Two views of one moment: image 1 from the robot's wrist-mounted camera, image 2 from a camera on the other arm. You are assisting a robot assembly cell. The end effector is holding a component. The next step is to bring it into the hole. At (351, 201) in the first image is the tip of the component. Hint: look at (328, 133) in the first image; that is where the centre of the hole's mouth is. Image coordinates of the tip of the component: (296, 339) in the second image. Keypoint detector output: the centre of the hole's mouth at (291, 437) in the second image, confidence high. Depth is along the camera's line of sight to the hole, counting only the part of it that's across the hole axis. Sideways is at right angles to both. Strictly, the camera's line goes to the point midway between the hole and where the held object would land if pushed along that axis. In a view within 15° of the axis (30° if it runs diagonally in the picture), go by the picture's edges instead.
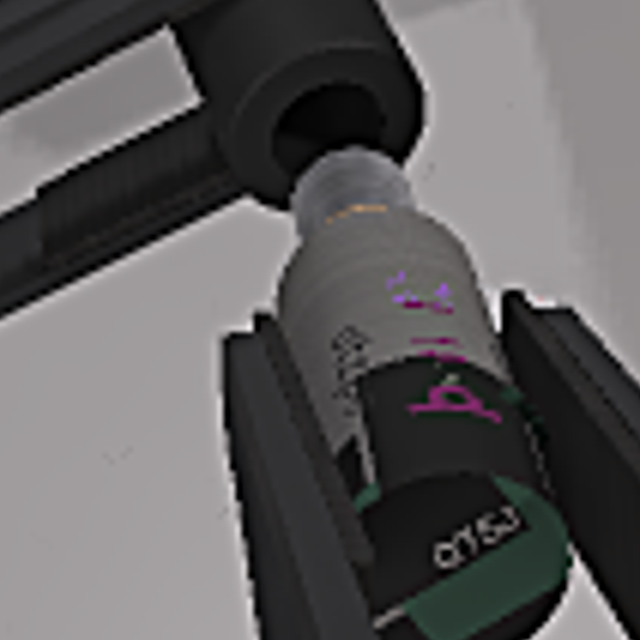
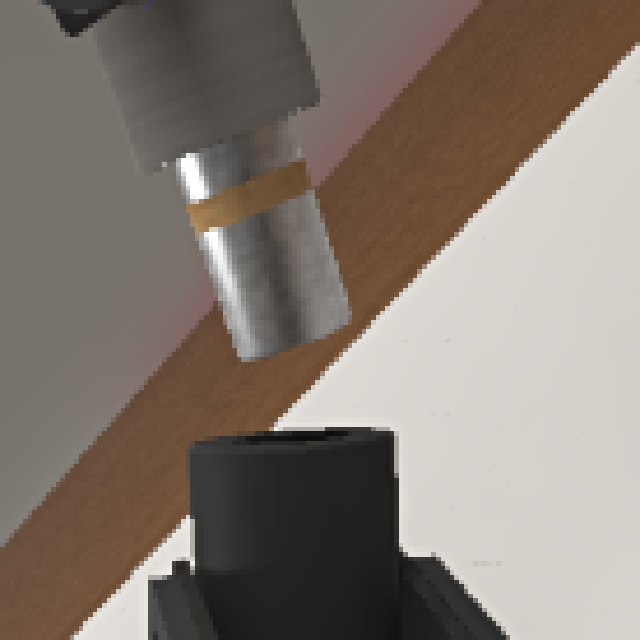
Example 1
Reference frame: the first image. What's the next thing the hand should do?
Swing the component's rear end 5° right and 17° away from the camera, pivoting on its tip. Move the component 0.08 cm right and 0.07 cm towards the camera. Then slide it straight in.
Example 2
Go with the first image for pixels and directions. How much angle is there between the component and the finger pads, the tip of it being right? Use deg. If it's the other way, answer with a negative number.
3
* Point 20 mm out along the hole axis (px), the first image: (399, 279)
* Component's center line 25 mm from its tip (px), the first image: (389, 349)
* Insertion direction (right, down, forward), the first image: [-0.27, -0.75, 0.61]
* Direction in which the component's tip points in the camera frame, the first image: [-0.07, -0.61, 0.79]
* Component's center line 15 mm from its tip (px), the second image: (239, 166)
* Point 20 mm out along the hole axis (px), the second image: (281, 199)
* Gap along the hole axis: 0.84 cm
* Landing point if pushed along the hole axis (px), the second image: (299, 437)
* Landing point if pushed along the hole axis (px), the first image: (323, 143)
